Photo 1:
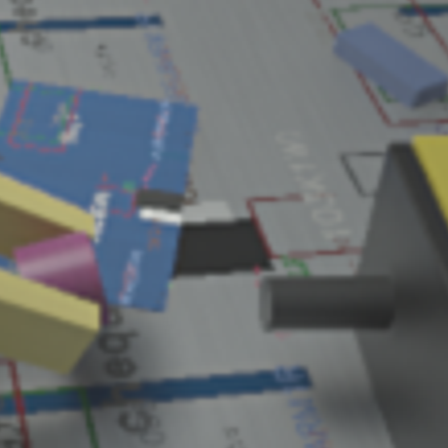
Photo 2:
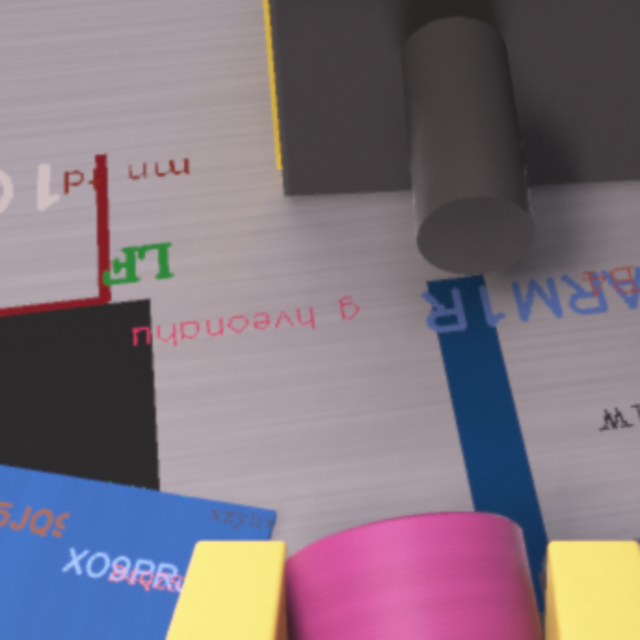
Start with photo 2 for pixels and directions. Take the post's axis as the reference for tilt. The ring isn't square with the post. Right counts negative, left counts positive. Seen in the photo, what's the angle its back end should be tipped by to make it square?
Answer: 5°
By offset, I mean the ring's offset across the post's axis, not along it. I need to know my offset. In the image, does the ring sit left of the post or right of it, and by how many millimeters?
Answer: Left of it, 9.6 mm
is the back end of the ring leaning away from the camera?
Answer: yes
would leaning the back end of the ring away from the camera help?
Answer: no
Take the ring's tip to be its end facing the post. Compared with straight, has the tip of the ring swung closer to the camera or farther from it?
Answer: closer
